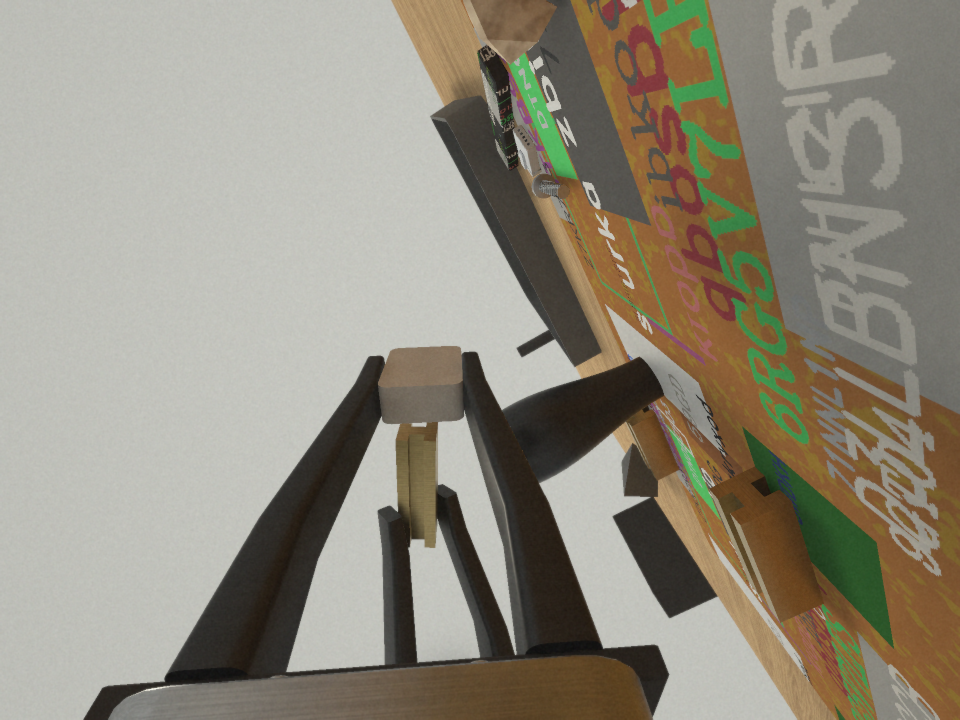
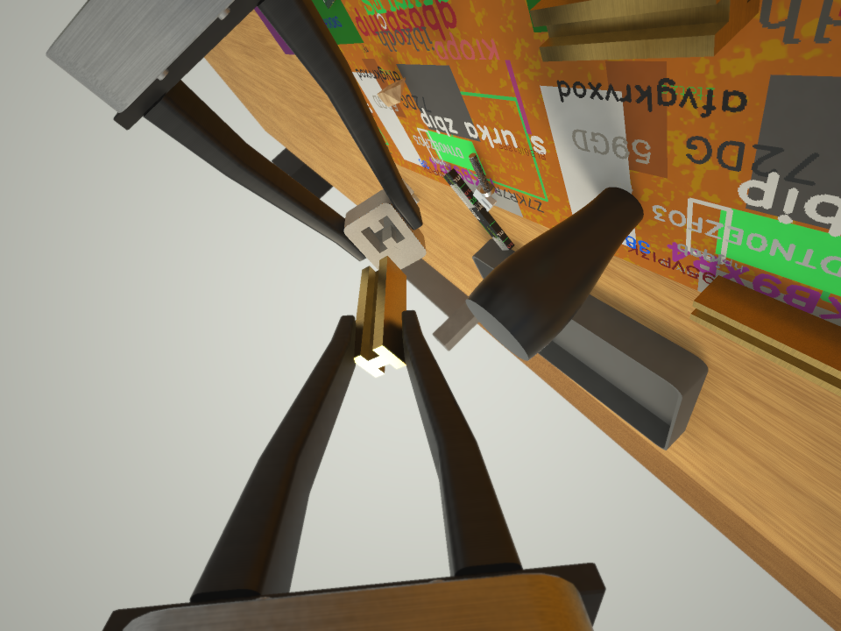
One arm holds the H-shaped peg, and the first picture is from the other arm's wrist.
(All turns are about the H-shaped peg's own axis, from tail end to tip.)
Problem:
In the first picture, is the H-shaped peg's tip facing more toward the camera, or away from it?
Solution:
toward

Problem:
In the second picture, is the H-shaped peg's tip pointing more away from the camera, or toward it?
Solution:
away

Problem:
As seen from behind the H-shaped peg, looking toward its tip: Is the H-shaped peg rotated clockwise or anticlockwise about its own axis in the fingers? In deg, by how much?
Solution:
anticlockwise, 31 degrees
